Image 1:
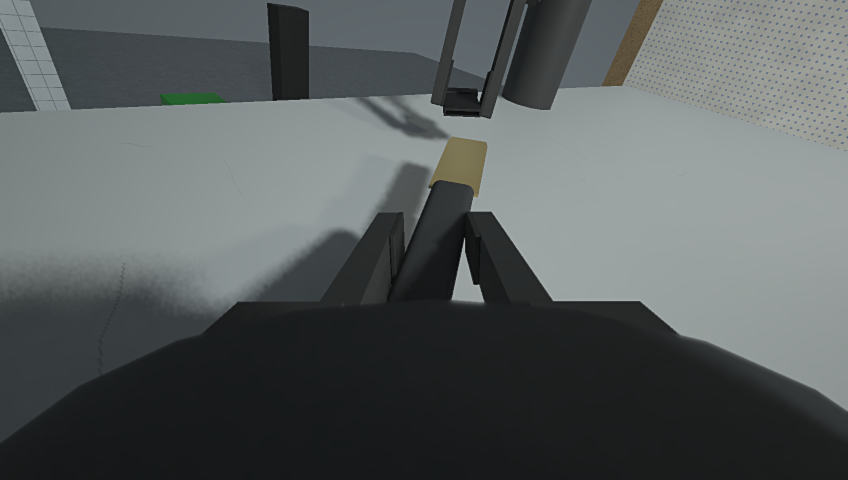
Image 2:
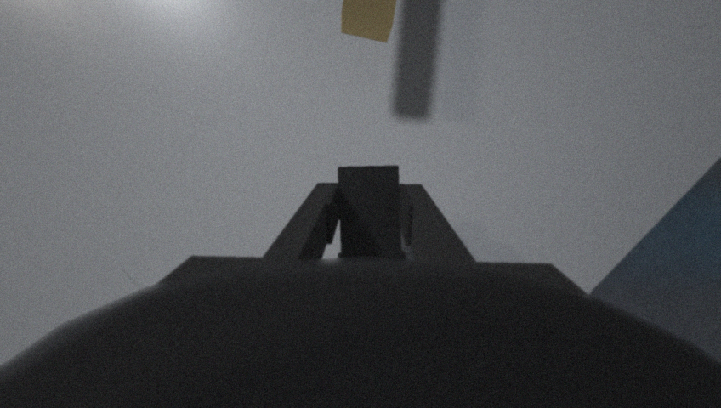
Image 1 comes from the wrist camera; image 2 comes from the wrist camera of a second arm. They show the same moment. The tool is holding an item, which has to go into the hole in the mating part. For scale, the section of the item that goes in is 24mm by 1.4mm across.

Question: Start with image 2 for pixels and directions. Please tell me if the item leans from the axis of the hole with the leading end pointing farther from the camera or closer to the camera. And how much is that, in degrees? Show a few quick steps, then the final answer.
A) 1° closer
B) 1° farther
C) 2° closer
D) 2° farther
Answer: Leading end at (364, 37)
10 mm back along its center line: (367, 16)
If it were straight, that would be at (363, 15)
The difference has a component of 0.5 px farther from the camera
At about 1.33 px/mm, that's 0.5 / 1.33 = 0.4 mm
Its rear end leans asin(0.4 / 10) = 2° that way, so its leading end points closer to the camera
=> C
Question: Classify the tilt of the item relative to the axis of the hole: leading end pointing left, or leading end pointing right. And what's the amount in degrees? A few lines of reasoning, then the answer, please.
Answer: Leading end at (364, 37)
10 mm back along its center line: (367, 16)
If it were straight, that would be at (363, 15)
The difference has a component of 4.2 px right
At about 2.18 px/mm, that's 4.2 / 2.18 = 1.9 mm
Its rear end leans asin(1.9 / 10) = 11° that way, so its leading end points left
=> left, 11°
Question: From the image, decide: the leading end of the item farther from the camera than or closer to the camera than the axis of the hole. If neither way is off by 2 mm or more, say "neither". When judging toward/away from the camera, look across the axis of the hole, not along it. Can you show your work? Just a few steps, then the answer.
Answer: Image 2: leading end at (364, 37), hole at (367, 166)
Image 1: leading end at (469, 139), hole at (462, 113)
Let g be the gap along the axis, d the offset away from image 2's camera, and s the offset to the right in image 2
s ≈ 0.6 mm
In image 2 it looks 58.7 mm out along the axis: 1.0 g - 0.1 d = 58.7
In image 1 it looks 16.3 mm out along the axis: 0.32 g + 0.83 d - 0.45 s = 16.3
Solving: g = 58.4 mm, d = -2.6 mm
=> closer
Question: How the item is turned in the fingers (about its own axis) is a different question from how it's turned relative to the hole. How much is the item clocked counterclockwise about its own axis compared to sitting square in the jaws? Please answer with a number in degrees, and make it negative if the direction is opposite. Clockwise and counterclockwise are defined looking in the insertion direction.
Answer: -6
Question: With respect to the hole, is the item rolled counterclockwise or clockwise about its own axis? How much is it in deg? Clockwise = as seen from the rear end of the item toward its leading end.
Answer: clockwise, 3°
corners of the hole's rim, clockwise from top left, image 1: (445, 110), (479, 111), (478, 115), (445, 114)
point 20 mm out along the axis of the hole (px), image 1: (464, 122)
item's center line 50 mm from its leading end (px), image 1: (457, 176)
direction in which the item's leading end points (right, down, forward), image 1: [0.22, -0.60, 0.77]
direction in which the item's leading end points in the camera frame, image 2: [-0.16, 0.99, -0.01]
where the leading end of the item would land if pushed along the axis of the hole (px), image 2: (369, 165)
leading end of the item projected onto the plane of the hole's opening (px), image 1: (462, 109)
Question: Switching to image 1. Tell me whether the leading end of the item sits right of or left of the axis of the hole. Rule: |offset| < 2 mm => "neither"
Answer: neither
